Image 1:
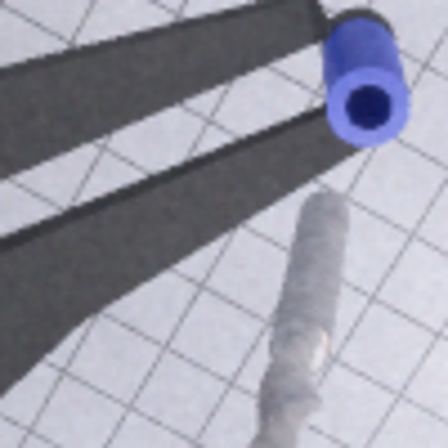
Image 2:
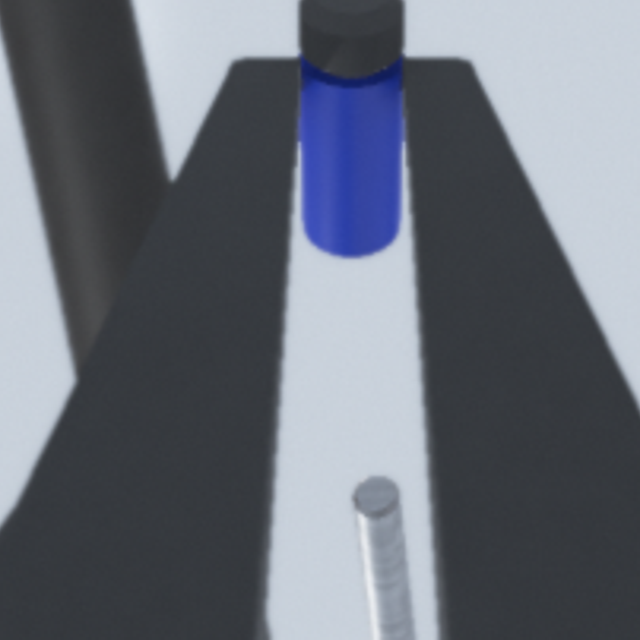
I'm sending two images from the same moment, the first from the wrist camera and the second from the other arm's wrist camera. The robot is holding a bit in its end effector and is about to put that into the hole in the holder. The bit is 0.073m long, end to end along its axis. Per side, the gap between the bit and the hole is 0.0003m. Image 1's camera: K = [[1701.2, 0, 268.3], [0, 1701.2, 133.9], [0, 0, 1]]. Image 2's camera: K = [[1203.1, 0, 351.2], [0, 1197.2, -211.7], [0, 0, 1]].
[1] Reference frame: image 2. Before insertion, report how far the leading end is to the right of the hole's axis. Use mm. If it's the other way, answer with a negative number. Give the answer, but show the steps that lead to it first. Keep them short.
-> Leading end at (375, 492), hole at (351, 221)
Gap along the axis ≈ 30.7 mm
Pushed straight in, it lands at (378, 263)
Its miss has a component of 27.1 px to the right
Scale that way ≈ 10.57 px/mm
Offset = 27.1 / 10.57 = 2.6 mm
Final answer: 2.6

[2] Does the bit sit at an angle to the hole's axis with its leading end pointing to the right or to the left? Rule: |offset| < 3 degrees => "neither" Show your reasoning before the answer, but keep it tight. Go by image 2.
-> Leading end at (375, 492)
10 mm back along its center line: (384, 563)
If it were straight, that would be at (375, 558)
The difference has a component of 9.1 px to the right
At about 9.49 px/mm, that's 9.1 / 9.49 = 1.0 mm
Its tail end leans asin(1.0 / 10) = 6° that way, so its leading end points to the left
Final answer: Left

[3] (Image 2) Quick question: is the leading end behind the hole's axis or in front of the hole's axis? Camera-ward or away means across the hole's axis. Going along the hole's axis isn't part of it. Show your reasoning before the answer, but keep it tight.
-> Image 2: leading end at (375, 492), hole at (351, 221)
Image 1: leading end at (325, 213), hole at (368, 107)
Let g be the gap along the axis, d the offset away from image 2's camera, and s the offset to the right in image 2
s ≈ 2.6 mm
In image 2 it looks 26.3 mm out along the axis: 0.73 g - 0.68 d + 0.01 s = 26.3
In image 1 it looks -5.9 mm across the axis (right is positive): 0.96 d - 0.27 s = -5.9
Solving: g = 30.9 mm, d = -5.4 mm
Final answer: In front

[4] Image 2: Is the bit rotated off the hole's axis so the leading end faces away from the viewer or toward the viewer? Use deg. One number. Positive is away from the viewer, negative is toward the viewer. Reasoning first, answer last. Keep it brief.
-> Leading end at (375, 492)
10 mm back along its center line: (384, 563)
If it were straight, that would be at (375, 558)
The difference has a component of 5.4 px toward the viewer
At about 9.27 px/mm, that's 5.4 / 9.27 = 0.6 mm
Its tail end leans asin(0.6 / 10) = 3° that way, so its leading end points away from the viewer
Final answer: 3
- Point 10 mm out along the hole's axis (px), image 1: (374, 137)
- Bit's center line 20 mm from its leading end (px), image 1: (310, 290)
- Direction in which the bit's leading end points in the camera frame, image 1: [0.09, -0.29, 0.95]
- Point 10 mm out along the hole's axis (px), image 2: (351, 299)
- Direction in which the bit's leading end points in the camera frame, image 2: [-0.10, -0.94, -0.33]
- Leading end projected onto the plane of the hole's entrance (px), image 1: (316, 108)
